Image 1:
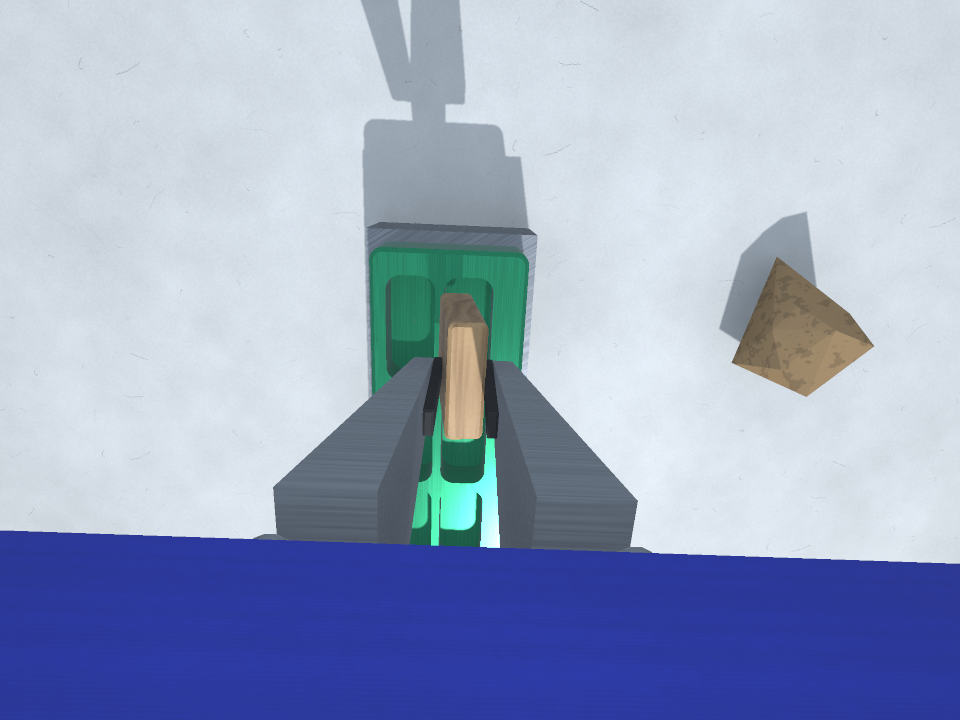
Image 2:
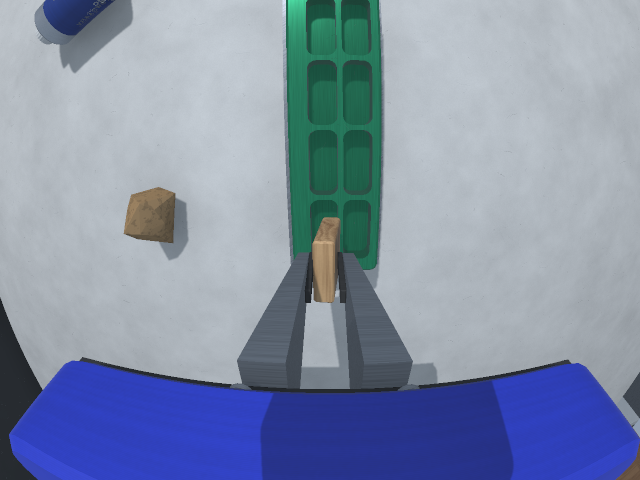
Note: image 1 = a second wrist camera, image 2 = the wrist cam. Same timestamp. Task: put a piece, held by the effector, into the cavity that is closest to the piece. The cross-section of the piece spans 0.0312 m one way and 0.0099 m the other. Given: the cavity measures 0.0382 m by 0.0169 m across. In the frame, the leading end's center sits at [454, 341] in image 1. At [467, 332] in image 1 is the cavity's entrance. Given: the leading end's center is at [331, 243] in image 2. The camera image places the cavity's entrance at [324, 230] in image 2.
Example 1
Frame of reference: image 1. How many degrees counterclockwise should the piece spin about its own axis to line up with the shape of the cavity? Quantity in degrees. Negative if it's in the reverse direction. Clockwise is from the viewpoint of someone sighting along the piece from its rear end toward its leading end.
+1
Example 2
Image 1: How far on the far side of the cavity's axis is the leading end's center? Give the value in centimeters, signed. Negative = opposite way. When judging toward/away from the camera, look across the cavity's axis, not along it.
-0.17
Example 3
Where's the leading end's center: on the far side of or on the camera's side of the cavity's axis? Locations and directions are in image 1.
Camera's side
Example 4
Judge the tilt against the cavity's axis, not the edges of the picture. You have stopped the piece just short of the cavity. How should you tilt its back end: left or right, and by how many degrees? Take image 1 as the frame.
Left, 6°
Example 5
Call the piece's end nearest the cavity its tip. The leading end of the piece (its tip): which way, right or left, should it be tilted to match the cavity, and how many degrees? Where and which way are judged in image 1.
Right, 6°
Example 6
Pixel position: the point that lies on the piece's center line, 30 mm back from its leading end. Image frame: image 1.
[463, 374]
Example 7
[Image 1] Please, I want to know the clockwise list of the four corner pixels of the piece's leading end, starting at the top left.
[443, 295], [469, 295], [465, 384], [440, 384]
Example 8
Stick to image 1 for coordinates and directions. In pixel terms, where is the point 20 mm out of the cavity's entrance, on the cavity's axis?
[466, 349]
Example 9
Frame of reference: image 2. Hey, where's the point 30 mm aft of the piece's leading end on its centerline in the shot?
[325, 267]
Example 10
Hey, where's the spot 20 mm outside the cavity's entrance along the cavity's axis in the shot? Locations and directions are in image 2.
[324, 242]
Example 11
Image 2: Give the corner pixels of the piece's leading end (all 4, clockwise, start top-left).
[324, 218], [338, 218], [338, 267], [324, 266]
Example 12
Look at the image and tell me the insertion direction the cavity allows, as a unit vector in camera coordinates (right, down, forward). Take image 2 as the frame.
[0.02, -0.35, 0.93]
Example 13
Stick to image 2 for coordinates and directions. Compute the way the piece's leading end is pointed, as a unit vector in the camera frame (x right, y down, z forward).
[0.13, -0.36, 0.93]
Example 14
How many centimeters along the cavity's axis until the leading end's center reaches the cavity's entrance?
1.78 cm
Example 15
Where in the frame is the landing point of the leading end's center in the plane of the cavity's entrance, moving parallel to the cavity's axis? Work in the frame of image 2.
[330, 233]
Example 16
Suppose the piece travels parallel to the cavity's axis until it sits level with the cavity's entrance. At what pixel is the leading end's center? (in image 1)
[456, 326]
